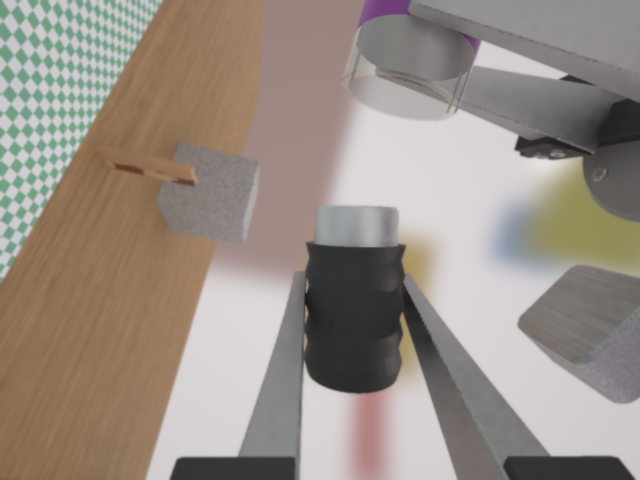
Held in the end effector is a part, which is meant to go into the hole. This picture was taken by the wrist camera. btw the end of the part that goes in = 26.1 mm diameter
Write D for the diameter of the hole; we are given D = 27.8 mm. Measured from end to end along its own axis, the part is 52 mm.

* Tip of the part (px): x=356, y=207
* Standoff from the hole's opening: 31.1 mm

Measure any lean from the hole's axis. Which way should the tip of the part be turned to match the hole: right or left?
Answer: Right

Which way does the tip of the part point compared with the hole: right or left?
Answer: Left
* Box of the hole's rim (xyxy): [348, 74, 450, 119]

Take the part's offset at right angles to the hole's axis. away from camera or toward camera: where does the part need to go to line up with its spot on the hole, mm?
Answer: toward camera, 8.1 mm

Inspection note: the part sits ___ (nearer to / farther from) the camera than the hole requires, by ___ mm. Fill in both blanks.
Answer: Farther from, 8.1 mm
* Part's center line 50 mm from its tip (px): x=351, y=364

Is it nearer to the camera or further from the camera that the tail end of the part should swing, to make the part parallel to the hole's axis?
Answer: Further

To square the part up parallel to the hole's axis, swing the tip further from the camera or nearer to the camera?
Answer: Nearer
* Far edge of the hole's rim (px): x=392, y=114
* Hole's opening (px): x=397, y=99
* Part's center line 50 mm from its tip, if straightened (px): x=311, y=352
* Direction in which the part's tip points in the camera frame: [0.02, -1.00, -0.06]
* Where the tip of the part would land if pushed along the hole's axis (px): x=387, y=107
